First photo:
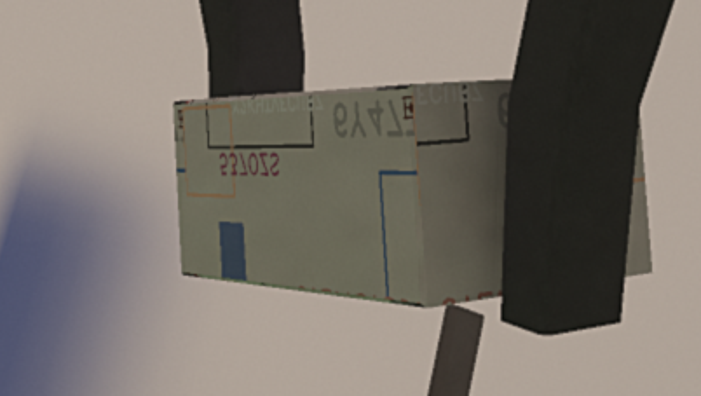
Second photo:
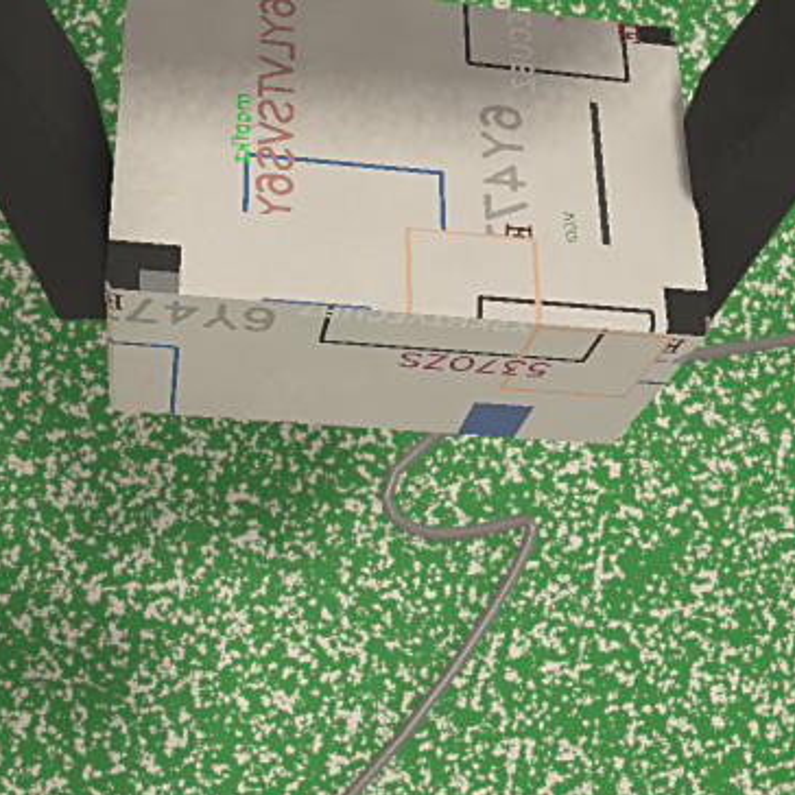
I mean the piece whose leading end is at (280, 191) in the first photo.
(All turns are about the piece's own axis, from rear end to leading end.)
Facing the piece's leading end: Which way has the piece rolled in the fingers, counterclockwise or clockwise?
counterclockwise
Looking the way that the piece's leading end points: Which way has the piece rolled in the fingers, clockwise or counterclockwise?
clockwise
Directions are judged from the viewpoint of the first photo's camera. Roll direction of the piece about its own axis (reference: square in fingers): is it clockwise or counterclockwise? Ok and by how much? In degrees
counterclockwise, 8°
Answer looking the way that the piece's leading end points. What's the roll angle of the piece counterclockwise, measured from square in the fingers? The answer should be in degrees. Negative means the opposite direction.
-8
